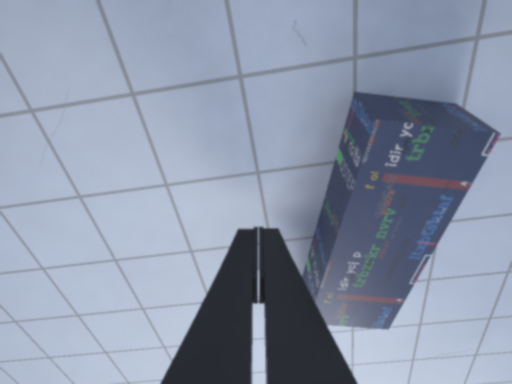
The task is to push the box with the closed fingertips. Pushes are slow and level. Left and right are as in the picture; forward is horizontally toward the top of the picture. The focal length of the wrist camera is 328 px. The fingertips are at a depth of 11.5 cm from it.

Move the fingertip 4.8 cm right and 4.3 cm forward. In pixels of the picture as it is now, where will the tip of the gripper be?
[432, 122]

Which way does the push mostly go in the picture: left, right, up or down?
right

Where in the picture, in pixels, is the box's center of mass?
[373, 226]

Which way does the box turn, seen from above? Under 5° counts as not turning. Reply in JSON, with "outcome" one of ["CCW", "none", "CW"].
{"outcome": "CW"}
